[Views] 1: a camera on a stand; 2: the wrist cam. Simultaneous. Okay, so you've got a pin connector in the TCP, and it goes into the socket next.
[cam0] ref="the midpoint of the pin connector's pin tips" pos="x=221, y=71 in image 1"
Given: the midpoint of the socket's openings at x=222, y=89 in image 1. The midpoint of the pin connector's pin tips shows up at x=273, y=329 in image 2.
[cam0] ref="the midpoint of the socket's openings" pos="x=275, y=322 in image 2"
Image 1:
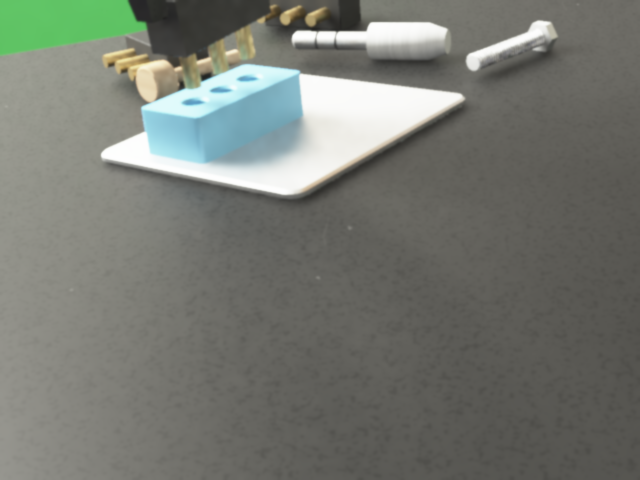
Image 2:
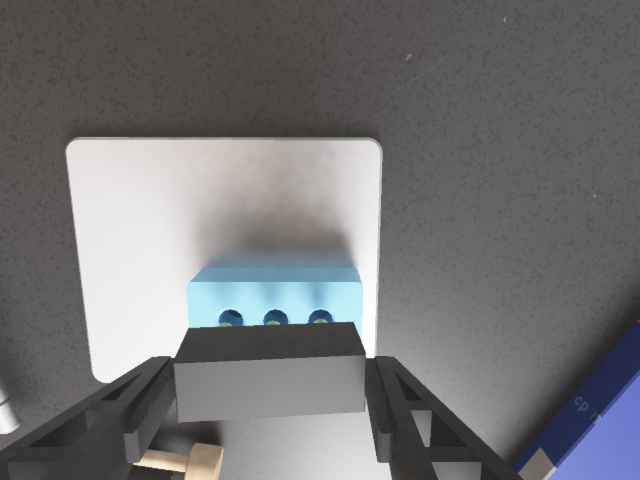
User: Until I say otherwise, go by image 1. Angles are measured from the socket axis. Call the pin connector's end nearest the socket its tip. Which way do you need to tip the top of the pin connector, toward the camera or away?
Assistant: away
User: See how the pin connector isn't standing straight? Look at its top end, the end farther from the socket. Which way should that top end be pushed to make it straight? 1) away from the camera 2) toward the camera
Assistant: 1
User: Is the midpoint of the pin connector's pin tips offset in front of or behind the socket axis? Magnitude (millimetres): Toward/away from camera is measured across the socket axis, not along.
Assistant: in front, 0.2 mm
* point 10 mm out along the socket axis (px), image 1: x=218, y=55
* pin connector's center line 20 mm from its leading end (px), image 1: x=207, y=4
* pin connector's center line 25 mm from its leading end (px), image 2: x=272, y=381
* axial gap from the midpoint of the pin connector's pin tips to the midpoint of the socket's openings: 5.4 mm
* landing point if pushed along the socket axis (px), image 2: x=275, y=321
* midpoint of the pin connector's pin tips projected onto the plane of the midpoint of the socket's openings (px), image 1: x=223, y=89
